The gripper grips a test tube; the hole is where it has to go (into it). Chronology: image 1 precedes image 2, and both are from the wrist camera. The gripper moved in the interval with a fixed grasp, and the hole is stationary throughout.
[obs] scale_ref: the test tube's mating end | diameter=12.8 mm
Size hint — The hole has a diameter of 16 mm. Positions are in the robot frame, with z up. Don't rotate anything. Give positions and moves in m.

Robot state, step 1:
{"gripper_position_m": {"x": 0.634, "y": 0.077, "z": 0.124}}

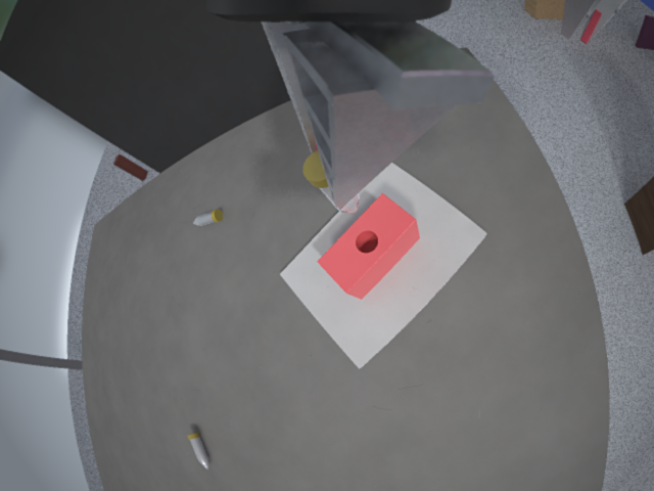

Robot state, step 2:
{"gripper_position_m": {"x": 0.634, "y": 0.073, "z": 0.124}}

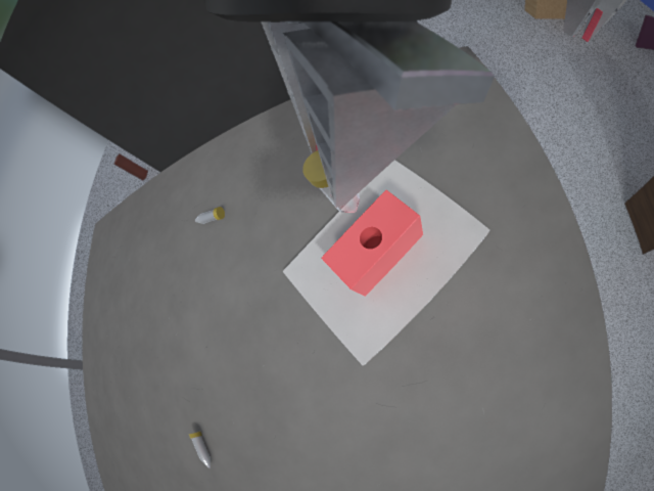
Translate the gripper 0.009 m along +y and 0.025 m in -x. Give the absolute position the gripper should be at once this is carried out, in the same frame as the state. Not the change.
{"x": 0.609, "y": 0.082, "z": 0.124}
